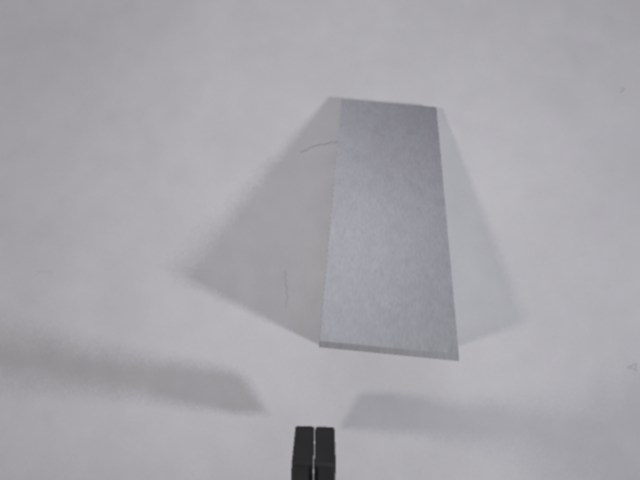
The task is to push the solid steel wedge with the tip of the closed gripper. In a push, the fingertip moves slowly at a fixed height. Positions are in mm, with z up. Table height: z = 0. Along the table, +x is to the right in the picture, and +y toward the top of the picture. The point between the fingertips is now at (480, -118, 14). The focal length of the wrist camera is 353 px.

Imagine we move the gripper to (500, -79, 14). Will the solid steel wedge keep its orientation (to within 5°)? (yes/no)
yes

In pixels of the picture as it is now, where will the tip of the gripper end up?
(371, 319)
